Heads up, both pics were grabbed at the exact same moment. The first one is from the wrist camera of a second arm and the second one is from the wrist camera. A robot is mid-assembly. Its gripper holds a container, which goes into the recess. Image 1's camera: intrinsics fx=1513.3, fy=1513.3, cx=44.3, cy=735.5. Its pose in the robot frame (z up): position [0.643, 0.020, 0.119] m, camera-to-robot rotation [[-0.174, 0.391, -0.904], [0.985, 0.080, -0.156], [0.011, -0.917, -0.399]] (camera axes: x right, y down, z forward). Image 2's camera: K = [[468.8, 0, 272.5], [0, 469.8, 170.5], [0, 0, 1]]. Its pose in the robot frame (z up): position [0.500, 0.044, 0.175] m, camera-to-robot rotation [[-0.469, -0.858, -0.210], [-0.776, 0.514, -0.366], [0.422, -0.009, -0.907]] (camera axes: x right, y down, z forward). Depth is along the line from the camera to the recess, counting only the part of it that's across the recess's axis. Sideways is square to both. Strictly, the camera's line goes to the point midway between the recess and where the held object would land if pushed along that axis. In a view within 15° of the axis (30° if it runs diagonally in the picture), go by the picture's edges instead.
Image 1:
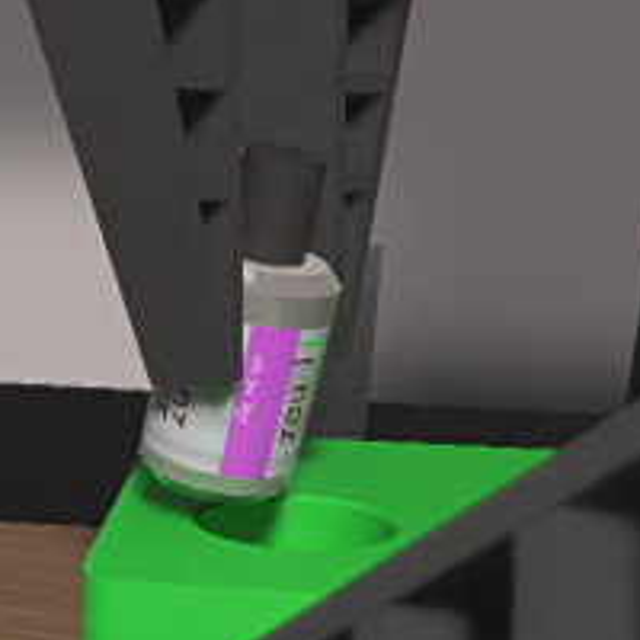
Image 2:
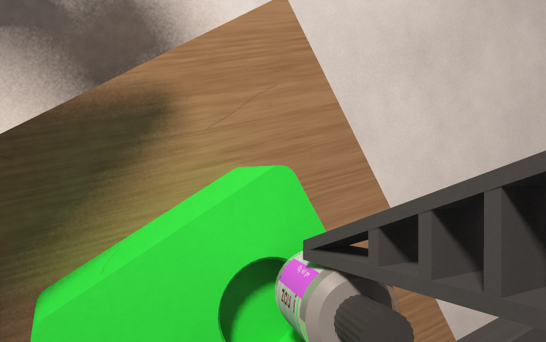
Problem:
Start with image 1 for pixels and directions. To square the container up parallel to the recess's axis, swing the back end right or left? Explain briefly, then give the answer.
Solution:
Leading end at [212, 478]
30 mm back along its center line: [264, 249]
If it were straight, that would be at [225, 240]
The difference has a component of 39.9 px right
At about 8.18 px/mm, that's 39.9 / 8.18 = 4.9 mm
Its back end leans asin(4.9 / 30) = 9° that way, so its leading end points left
So: Left
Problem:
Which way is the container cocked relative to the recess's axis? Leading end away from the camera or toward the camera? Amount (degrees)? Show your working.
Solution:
If it were straight, the container would be seen about 76° from end-on
It's seen about 69° from end-on
Its back end leans 76 - 69 = 7° toward the camera, so its leading end points away from the camera
So: Away, 7 deg
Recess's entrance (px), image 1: [294, 520]
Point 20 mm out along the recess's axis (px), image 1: [306, 367]
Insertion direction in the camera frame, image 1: [-0.01, 0.92, 0.40]
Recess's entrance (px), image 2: [269, 311]
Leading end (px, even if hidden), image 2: [311, 287]
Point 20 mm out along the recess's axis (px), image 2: [307, 335]
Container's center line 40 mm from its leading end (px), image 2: [383, 338]
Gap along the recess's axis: 5.2 mm
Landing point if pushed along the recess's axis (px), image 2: [301, 283]
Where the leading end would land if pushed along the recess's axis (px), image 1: [209, 516]
